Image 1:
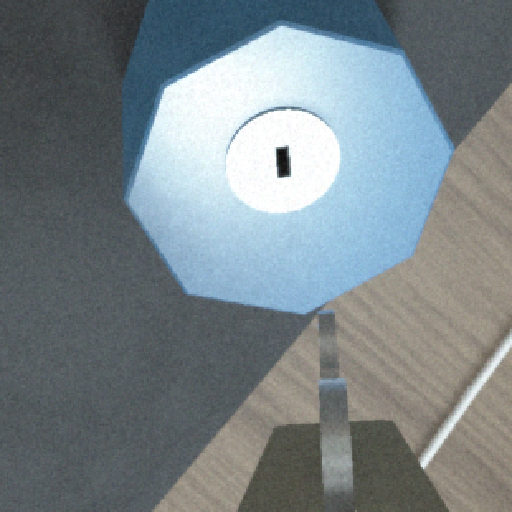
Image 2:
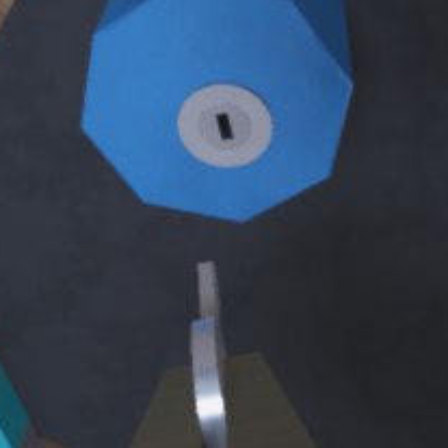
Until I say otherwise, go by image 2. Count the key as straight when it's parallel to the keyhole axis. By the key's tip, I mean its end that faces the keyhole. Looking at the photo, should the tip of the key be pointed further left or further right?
It should be pointed further right.
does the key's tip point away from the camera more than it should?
yes
